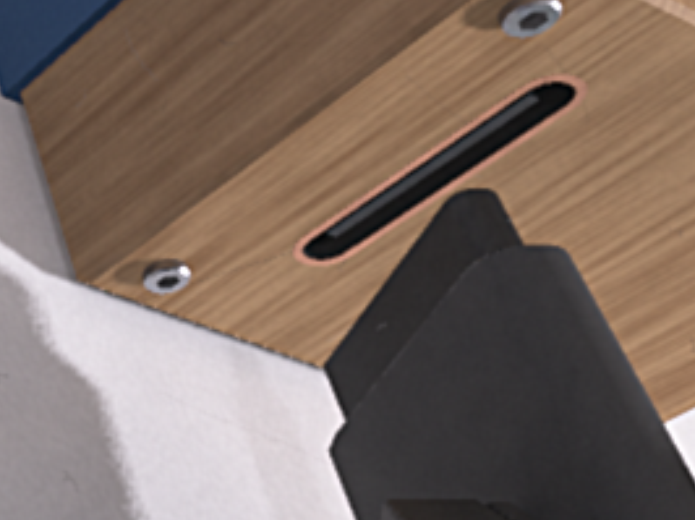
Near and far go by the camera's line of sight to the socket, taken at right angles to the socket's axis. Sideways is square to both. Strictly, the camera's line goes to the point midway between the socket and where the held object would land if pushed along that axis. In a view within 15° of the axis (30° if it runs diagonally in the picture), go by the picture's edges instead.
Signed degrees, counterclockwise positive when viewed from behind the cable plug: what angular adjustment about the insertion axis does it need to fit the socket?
-25.4
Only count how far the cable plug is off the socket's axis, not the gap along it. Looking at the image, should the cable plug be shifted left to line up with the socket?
No
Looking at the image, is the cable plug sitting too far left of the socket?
Yes
